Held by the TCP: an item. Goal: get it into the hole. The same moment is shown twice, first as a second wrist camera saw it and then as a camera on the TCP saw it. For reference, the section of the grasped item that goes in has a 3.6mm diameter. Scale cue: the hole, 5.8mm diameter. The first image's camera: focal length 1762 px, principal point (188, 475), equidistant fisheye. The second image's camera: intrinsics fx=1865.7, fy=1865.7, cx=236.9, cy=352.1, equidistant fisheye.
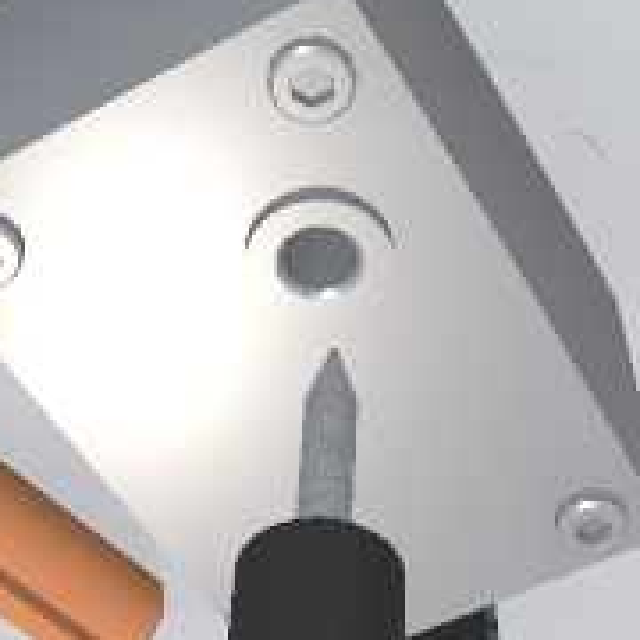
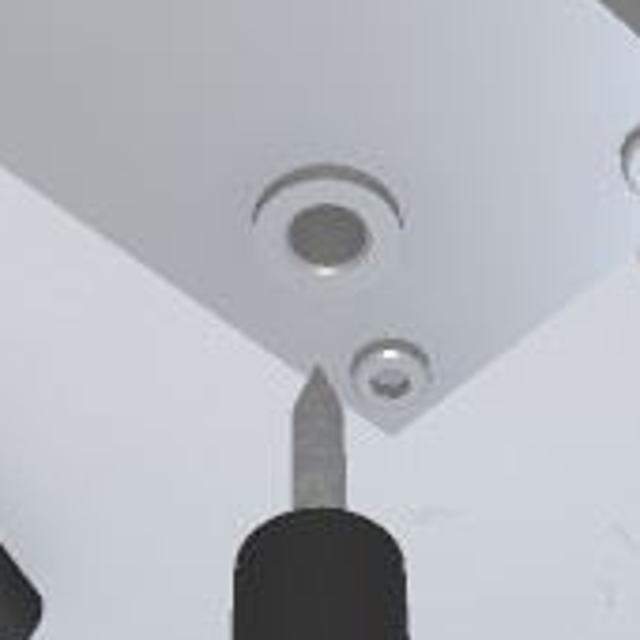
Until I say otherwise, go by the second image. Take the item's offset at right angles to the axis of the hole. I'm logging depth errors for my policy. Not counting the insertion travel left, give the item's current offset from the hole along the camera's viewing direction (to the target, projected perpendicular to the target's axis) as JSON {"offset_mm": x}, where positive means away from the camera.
{"offset_mm": 1.5}
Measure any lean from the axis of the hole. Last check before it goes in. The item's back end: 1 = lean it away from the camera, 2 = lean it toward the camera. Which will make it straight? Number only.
1
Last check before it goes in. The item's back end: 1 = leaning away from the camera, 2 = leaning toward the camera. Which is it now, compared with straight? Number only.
2
